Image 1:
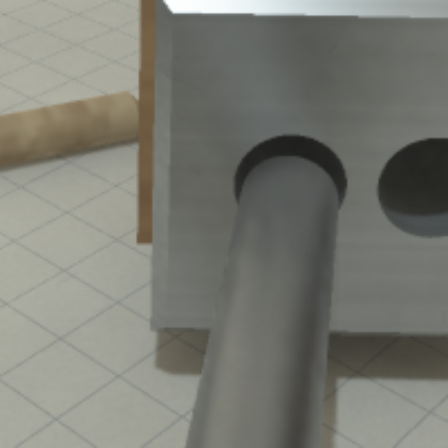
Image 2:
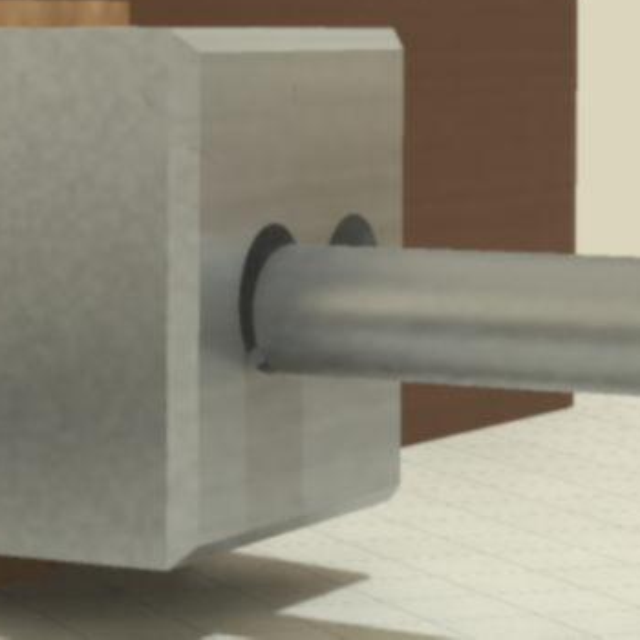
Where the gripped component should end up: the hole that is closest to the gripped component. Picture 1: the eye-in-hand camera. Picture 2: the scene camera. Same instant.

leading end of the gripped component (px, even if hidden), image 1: (290,195)
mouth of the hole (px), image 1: (290,185)
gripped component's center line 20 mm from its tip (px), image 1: (274,303)
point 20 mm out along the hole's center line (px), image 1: (306,296)
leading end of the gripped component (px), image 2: (281,308)
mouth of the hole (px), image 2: (272,298)
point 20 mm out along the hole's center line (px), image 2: (500,310)
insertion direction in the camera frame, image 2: [-0.87, -0.02, 0.50]
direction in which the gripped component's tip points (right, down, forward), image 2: [-0.78, -0.01, 0.62]
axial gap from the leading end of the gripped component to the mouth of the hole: 1 mm
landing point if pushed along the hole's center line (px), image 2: (272,308)
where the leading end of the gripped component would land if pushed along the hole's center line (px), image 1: (289,191)
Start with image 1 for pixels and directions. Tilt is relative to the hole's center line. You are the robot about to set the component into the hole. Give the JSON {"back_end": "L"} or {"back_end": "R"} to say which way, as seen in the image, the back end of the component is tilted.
{"back_end": "L"}
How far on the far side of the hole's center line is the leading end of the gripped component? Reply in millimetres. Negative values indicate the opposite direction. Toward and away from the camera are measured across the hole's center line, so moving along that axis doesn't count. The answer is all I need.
1
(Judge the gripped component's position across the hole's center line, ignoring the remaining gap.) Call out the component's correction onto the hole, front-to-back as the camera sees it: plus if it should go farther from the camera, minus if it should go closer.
-1 mm
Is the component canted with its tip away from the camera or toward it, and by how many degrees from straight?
Tip away from the camera, 2°
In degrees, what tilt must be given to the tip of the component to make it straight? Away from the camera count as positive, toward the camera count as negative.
-2°
